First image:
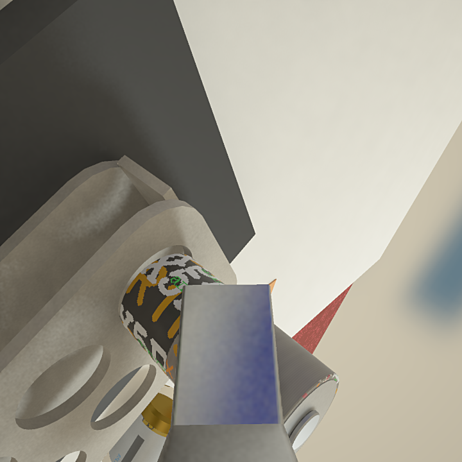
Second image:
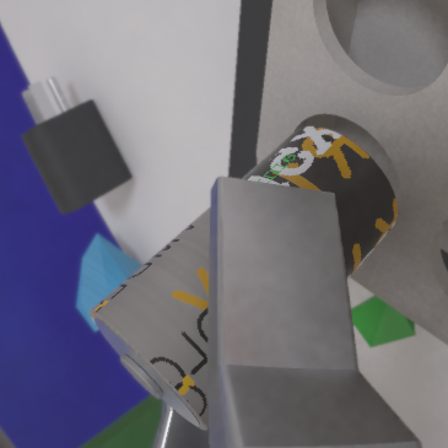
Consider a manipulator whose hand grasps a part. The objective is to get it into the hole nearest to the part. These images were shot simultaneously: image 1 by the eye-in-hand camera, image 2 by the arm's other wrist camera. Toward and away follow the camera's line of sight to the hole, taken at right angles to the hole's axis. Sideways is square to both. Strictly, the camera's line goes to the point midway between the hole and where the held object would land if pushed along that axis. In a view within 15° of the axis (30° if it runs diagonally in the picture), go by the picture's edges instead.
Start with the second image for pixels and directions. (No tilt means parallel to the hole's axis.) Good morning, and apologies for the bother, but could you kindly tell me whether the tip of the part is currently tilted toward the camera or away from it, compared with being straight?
Toward
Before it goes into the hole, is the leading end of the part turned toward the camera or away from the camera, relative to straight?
toward
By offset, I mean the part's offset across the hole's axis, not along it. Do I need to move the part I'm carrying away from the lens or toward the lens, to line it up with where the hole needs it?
I need to move it away from the lens.
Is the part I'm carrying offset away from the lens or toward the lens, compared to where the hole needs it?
It's offset toward the lens.
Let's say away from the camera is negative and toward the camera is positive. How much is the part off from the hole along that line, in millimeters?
+1.2 mm
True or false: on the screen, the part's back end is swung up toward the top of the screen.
False
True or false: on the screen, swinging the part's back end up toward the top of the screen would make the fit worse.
False
